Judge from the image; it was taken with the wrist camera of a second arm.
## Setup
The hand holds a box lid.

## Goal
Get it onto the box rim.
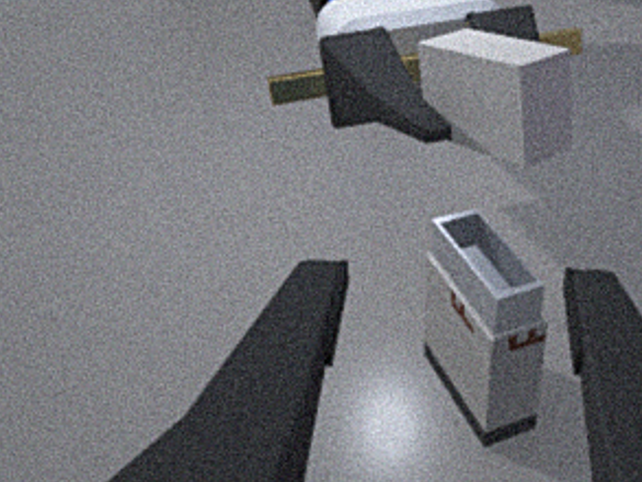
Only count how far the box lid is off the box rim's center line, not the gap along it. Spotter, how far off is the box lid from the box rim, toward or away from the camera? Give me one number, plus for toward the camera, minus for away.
-36 mm

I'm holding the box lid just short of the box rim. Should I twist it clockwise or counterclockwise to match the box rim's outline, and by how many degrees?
Clockwise, 14 degrees.

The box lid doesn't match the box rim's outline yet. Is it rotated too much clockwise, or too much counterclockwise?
It's rotated too much counterclockwise.

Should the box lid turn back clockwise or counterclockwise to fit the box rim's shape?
clockwise

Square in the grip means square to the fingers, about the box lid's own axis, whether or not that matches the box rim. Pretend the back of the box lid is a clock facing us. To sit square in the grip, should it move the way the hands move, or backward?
It should move the way the hands move, 23°.

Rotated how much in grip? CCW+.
+23°

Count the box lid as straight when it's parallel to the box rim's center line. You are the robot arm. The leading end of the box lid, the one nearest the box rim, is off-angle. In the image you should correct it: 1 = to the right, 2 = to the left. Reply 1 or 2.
2

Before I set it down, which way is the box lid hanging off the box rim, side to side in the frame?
Right

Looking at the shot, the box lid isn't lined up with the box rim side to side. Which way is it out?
Right

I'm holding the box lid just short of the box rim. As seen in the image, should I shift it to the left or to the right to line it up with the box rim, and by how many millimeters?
To the left, 1 mm

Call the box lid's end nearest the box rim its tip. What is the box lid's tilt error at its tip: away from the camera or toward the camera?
The tip is off by 9° toward the camera.

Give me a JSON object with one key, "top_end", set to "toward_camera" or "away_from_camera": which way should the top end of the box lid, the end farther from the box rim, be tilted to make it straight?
{"top_end": "toward_camera"}
